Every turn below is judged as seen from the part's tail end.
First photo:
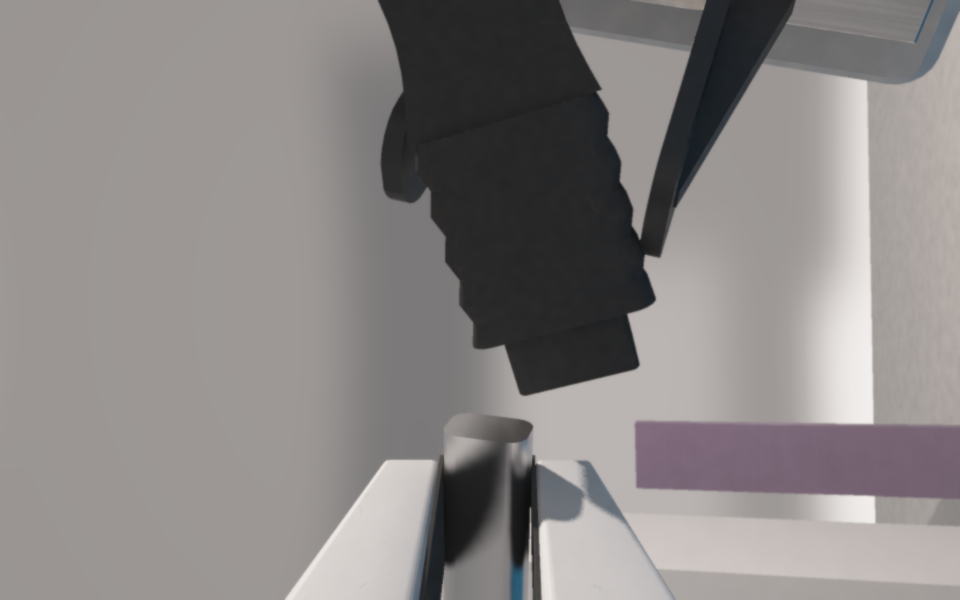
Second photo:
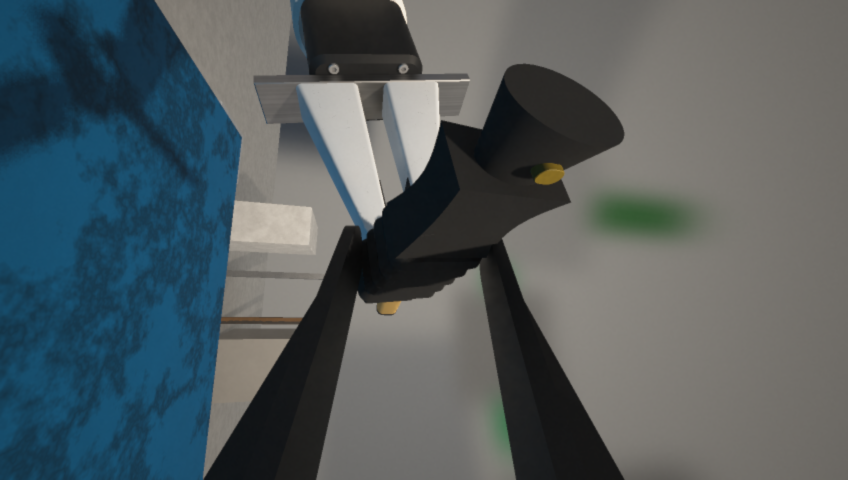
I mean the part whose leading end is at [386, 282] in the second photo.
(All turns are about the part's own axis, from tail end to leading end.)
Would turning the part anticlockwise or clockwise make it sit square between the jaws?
clockwise
